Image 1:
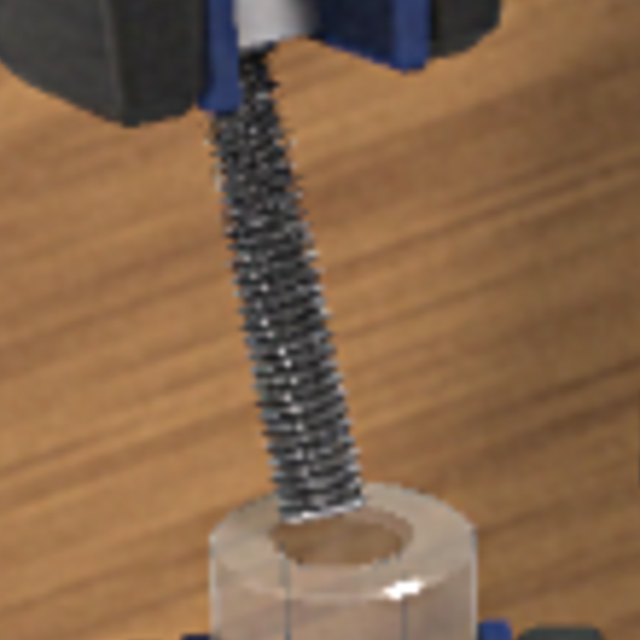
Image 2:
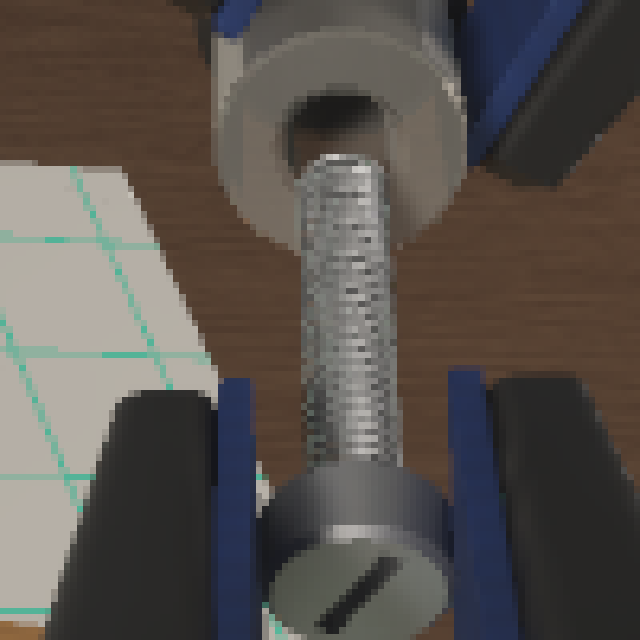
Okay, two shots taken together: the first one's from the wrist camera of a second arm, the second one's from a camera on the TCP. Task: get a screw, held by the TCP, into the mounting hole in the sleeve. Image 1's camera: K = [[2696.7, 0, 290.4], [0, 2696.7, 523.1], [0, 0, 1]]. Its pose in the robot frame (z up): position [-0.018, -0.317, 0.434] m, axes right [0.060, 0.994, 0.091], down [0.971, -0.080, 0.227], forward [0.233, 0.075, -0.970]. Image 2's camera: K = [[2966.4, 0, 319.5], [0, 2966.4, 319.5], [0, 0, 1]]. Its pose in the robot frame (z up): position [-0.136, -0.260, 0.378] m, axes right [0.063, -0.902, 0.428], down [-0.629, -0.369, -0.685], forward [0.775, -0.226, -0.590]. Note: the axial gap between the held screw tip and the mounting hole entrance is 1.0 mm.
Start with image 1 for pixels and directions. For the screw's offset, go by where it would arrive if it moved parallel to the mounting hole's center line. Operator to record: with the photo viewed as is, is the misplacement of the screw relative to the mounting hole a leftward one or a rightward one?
Leftward

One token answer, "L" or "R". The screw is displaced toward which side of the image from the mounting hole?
L

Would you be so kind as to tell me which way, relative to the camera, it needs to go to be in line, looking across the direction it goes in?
Toward the camera

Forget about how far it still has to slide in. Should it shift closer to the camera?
Yes

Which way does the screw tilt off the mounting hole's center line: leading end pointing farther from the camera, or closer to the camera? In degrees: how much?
Closer, 15.6 deg

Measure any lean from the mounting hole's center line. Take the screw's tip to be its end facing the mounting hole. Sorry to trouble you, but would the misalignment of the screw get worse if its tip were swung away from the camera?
No

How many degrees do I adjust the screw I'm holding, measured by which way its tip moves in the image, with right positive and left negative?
-9.1°
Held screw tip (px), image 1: (323, 510)
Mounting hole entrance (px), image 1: (341, 535)
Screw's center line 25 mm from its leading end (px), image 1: (243, 115)
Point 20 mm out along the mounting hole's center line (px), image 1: (330, 230)
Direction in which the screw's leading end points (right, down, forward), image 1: [0.20, 0.97, 0.16]
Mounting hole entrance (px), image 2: (341, 149)
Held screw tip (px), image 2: (342, 182)
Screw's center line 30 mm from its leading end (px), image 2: (356, 537)
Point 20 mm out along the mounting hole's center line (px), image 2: (352, 291)
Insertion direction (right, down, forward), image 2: [-0.03, -0.48, 0.88]
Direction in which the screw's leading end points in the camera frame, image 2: [-0.02, -0.72, 0.69]
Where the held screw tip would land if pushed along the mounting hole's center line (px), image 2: (342, 176)
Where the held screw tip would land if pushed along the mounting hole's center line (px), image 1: (324, 524)

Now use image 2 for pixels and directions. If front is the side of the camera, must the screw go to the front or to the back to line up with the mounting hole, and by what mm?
To the front, 2 mm.

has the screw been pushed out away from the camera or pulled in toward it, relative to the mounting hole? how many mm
pushed out away from the camera, 2 mm

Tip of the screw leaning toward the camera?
Yes

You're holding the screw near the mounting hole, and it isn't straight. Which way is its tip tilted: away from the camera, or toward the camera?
toward
